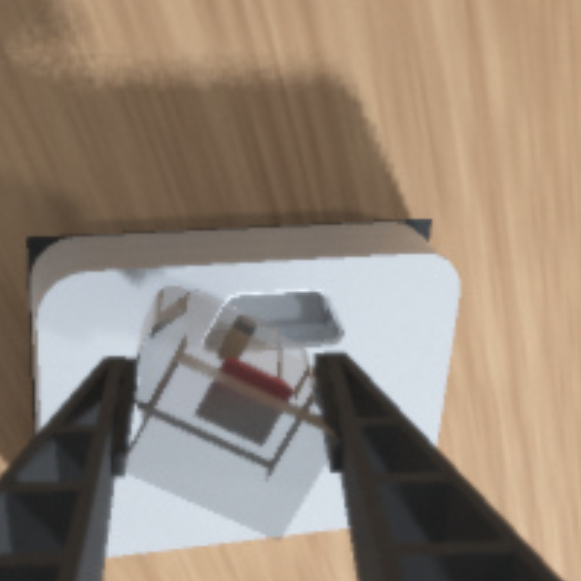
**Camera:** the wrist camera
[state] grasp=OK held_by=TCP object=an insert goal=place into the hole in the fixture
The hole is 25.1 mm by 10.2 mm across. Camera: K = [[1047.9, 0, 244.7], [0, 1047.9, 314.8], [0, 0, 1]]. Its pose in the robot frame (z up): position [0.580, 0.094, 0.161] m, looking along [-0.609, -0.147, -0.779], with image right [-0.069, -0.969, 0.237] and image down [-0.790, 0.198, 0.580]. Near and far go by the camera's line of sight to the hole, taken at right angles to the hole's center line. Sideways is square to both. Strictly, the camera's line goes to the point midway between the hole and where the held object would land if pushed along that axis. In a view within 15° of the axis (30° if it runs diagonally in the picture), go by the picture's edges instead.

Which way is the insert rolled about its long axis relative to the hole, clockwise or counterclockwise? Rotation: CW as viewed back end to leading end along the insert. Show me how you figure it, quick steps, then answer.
Across its leading end, its midline runs from (167,299) to (282,354)
Matched to the hole, that would run from (160,326) to (290,329)
So it's rolled about 26° clockwise
So: Clockwise
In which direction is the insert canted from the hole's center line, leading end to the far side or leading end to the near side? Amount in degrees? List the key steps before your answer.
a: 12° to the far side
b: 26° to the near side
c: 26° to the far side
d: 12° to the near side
Leading end at (225,327)
30 mm back along its center line: (227,398)
If it were straight, that would be at (273,419)
The difference has a component of 36.8 px to the near side
At about 5.73 px/mm, that's 36.8 / 5.73 = 6.4 mm
Its back end leans asin(6.4 / 30) = 12° that way, so its leading end points to the far side
So: a
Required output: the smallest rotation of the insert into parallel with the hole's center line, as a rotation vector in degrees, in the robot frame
[12, -9, -2]
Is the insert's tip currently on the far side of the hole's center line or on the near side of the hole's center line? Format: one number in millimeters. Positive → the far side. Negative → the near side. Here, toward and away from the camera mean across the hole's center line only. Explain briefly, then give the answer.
Leading end at (225,327), hole at (275,321)
Gap along the axis ≈ 4.8 mm
Pushed straight in, it lands at (219,315)
Its miss has a component of 32.9 px to the near side
Scale that way ≈ 4.92 px/mm
Offset = 32.9 / 4.92 = 6.7 mm
So: -6.7
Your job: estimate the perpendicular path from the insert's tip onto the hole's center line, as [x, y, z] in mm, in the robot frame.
[-3.5, -9.8, 0.3]
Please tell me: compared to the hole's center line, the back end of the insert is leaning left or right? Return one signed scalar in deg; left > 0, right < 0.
8
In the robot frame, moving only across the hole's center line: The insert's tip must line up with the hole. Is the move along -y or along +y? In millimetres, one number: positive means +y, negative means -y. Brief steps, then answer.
Move right ≈ 8.0 mm, along [0.33, -0.94, -0.08]
Move to the far side ≈ 6.7 mm, along [-0.93, -0.34, 0.15]
y: 8.0 × -0.94 + 6.7 × -0.34 = -9.8 mm
So: -9.8
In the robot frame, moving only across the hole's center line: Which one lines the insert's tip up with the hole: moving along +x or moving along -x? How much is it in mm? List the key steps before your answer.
Move right ≈ 8.0 mm, along [0.33, -0.94, -0.08]
Move to the far side ≈ 6.7 mm, along [-0.93, -0.34, 0.15]
x: 8.0 × 0.33 + 6.7 × -0.93 = -3.6 mm
So: 3.6 mm -x
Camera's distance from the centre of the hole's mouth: 18.6 cm
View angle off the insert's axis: 20°
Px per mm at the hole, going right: 5.6
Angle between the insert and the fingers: 7°
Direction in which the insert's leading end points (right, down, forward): [-0.03, -0.33, 0.94]
